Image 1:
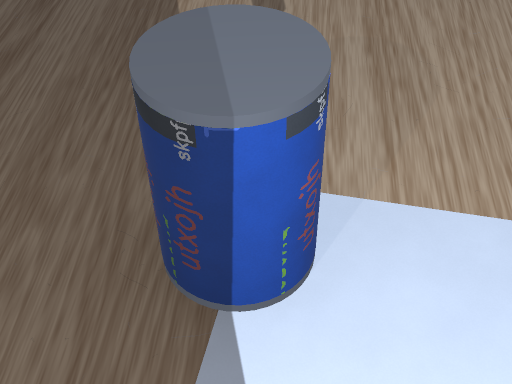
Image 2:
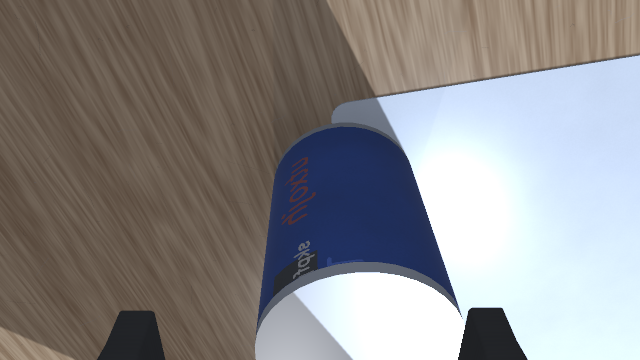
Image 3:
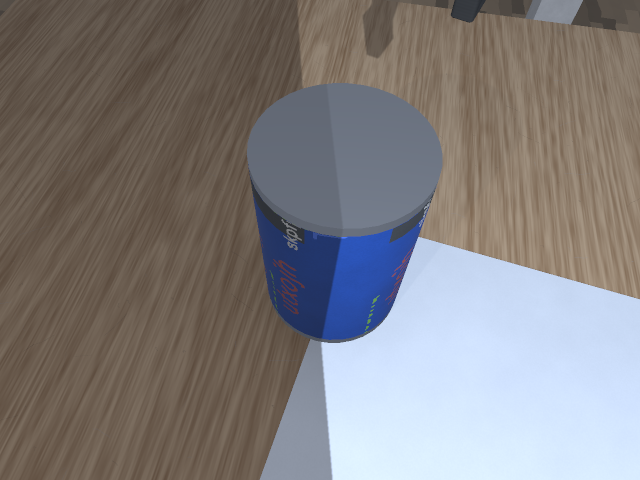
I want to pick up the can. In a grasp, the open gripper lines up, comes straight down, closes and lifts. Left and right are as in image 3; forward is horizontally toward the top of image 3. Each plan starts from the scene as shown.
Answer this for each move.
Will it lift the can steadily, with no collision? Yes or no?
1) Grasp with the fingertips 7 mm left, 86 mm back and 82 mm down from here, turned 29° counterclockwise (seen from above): No
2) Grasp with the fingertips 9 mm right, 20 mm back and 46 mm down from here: No
